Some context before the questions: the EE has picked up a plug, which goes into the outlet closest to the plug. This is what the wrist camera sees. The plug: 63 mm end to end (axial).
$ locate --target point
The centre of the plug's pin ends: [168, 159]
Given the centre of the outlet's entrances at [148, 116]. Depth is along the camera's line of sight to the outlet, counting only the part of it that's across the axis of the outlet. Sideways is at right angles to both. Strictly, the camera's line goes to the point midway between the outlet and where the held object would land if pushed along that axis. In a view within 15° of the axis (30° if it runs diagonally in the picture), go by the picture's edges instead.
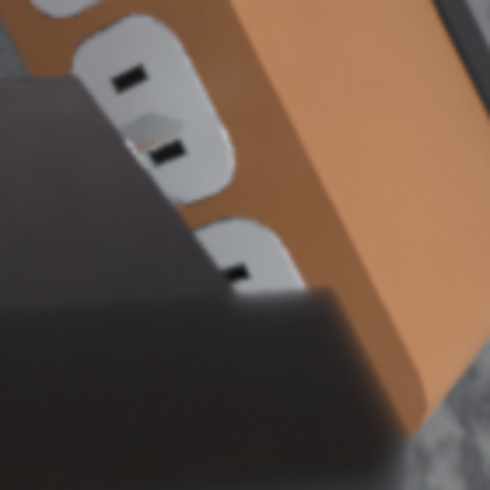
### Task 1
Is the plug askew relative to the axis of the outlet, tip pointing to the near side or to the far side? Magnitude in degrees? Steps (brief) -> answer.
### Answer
Tip at [168, 159]
10 mm back along its center line: [127, 182]
If it were straight, that would be at [129, 184]
The difference has a component of 0.1 px to the far side
At about 4.81 px/mm, that's 0.1 / 4.81 = 0.0 mm
Its rear end leans asin(0.0 / 10) = 0° that way
So: 0°
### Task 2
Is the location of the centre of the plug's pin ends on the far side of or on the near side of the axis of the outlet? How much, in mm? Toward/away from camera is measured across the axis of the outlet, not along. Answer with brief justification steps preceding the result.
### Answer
Tip at [168, 159], outlet at [148, 116]
Gap along the axis ≈ 1.5 mm
Pushed straight in, it lands at [174, 155]
Its miss has a component of 1.1 px to the near side
Scale that way ≈ 4.79 px/mm
Offset = 1.1 / 4.79 = 0.2 mm
So: 0.2 mm to the near side
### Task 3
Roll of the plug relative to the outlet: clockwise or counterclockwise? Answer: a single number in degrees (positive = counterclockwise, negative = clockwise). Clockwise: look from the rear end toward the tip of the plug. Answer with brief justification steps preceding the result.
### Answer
Across its tip, its midline runs from [168, 115] to [168, 201]
Matched to the outlet, that would run from [148, 116] to [188, 201]
So it's rolled about 32° clockwise
So: -32
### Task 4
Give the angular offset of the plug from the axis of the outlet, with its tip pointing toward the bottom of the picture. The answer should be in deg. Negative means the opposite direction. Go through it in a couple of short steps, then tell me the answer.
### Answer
Tip at [168, 159]
10 mm back along its center line: [127, 182]
If it were straight, that would be at [129, 184]
The difference has a component of 3.6 px toward the top of the picture
At about 6.88 px/mm, that's 3.6 / 6.88 = 0.5 mm
Its rear end leans asin(0.5 / 10) = 3° that way, so its tip points toward the bottom of the picture
So: +3
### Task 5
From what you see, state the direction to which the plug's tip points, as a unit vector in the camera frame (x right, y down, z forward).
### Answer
[0.63, -0.32, 0.70]
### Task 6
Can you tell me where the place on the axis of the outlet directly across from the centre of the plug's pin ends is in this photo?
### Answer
[142, 119]
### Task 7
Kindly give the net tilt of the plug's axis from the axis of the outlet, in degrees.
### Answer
3
